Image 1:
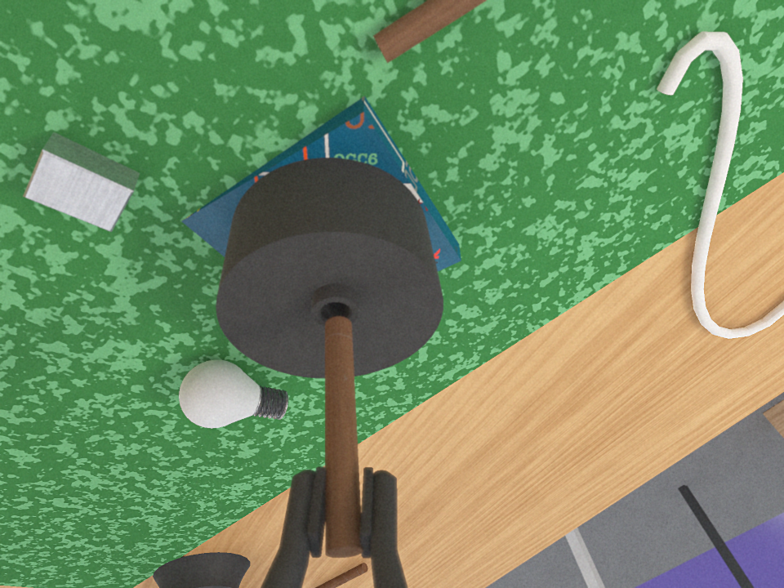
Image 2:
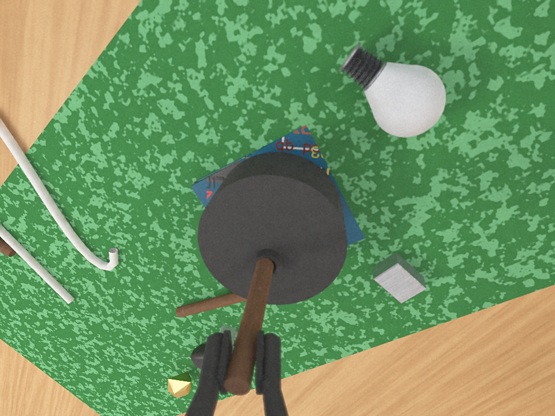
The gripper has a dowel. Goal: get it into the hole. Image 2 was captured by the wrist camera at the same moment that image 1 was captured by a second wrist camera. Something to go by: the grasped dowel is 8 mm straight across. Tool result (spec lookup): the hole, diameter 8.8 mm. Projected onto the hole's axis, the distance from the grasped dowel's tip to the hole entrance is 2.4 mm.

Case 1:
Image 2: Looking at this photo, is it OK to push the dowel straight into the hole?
Not yet. Move the dowel 1.1 mm right and 2.6 mm away from the camera. Then slide it straight in.
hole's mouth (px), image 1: x=335, y=313
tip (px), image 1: x=338, y=325
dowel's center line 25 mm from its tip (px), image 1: x=340, y=398
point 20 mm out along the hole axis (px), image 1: x=336, y=369
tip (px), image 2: x=265, y=265
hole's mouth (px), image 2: x=267, y=267
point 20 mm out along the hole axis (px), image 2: x=260, y=295
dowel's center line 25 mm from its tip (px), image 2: x=256, y=302
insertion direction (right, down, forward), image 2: [0.10, -0.42, 0.90]
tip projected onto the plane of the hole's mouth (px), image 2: x=265, y=262
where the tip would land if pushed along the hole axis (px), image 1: x=338, y=318
